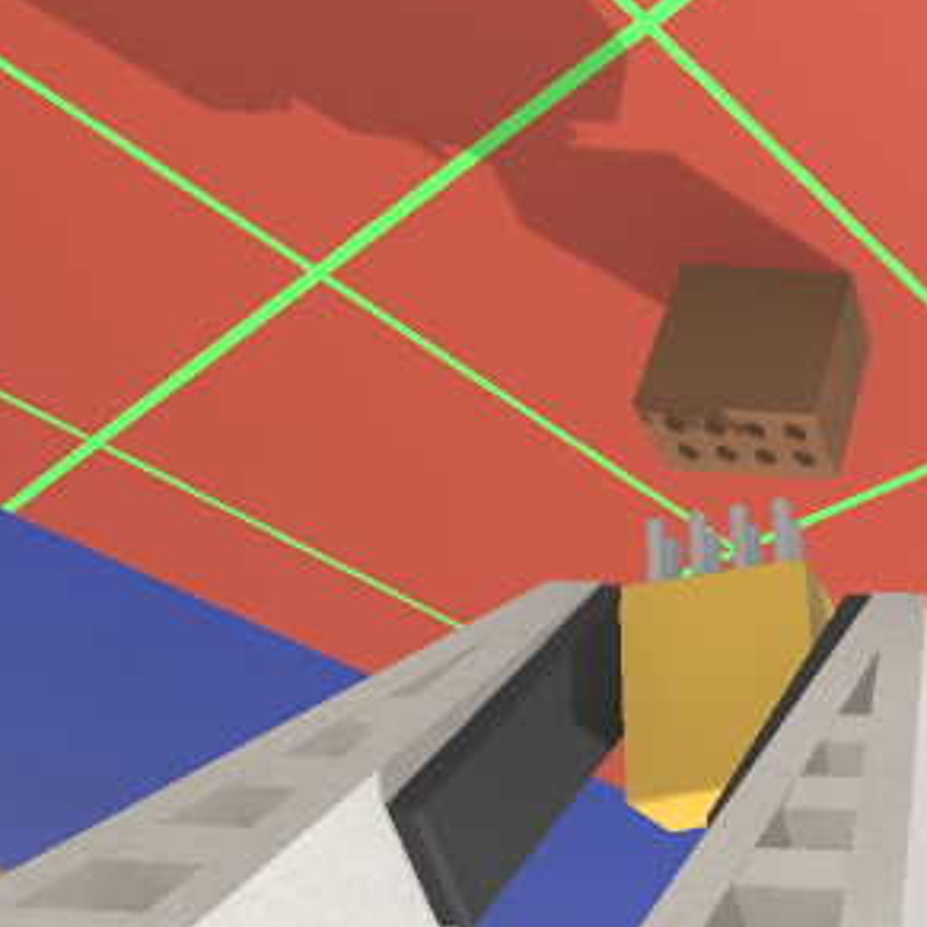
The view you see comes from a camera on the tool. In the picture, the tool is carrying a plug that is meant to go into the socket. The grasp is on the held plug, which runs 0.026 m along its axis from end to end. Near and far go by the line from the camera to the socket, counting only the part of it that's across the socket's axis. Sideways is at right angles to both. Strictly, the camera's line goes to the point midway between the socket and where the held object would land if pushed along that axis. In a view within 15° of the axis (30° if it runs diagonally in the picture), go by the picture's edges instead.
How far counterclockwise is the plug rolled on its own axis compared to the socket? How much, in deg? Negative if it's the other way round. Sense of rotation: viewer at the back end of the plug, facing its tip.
3

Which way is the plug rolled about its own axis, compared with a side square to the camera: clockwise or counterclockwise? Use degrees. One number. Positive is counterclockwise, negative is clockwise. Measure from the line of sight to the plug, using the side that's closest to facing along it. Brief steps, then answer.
Across its tip, its midline runs from (657,533) to (792,512)
Square to the camera, that would run from (652,522) to (795,523)
So it's rolled about 18° counterclockwise
So: 18

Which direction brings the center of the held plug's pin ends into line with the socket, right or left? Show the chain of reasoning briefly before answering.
Tip at (725,523), socket at (738,443)
Gap along the axis ≈ 8.0 mm
Pushed straight in, it lands at (746,452)
Its miss has a component of 9.6 px right
Scale that way ≈ 12.2 px/mm
Offset = 9.6 / 12.2 = 0.8 mm
So: left

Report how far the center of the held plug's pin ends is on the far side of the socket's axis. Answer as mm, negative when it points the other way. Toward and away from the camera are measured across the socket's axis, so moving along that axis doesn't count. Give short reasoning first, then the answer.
Tip at (725,523), socket at (738,443)
Gap along the axis ≈ 8.0 mm
Pushed straight in, it lands at (746,452)
Its miss has a component of 5.9 px to the far side
Scale that way ≈ 6.76 px/mm
Offset = 5.9 / 6.76 = 0.9 mm
So: 0.9

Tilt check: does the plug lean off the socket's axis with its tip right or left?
left

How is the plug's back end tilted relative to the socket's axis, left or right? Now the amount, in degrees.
16° right
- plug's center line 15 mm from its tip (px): (735,679)
